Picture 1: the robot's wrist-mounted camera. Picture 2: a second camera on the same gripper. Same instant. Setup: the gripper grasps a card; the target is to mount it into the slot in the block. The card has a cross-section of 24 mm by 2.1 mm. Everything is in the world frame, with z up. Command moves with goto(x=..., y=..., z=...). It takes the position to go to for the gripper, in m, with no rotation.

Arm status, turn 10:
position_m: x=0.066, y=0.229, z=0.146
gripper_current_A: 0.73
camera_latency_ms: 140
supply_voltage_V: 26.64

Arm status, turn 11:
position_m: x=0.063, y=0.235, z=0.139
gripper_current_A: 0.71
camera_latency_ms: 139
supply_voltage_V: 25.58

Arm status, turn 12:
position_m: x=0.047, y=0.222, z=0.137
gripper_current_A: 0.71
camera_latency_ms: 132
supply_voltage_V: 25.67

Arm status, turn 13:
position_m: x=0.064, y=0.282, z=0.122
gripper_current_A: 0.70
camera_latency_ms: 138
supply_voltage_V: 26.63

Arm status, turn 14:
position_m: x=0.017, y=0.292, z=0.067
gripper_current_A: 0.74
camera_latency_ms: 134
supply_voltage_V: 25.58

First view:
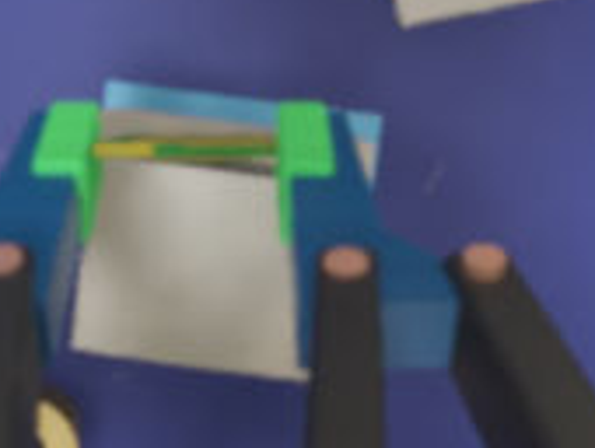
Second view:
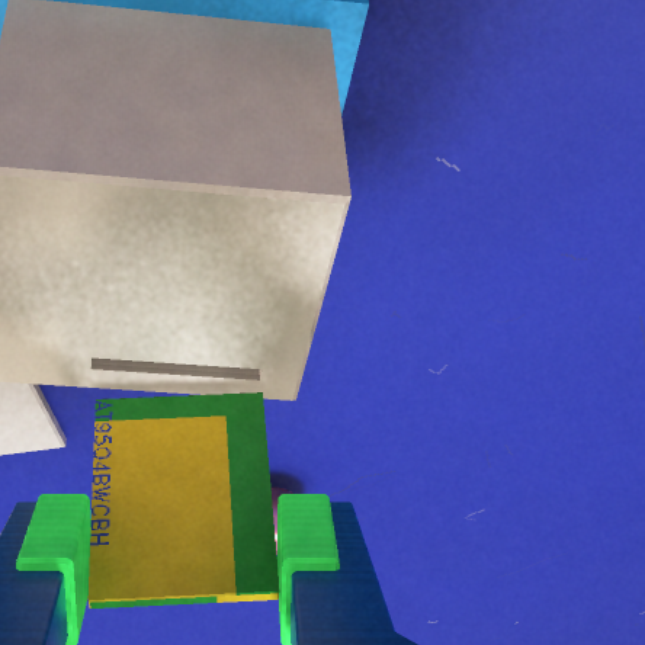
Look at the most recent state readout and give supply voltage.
25.58 V
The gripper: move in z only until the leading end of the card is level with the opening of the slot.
goto(x=0.017, y=0.292, z=0.064)
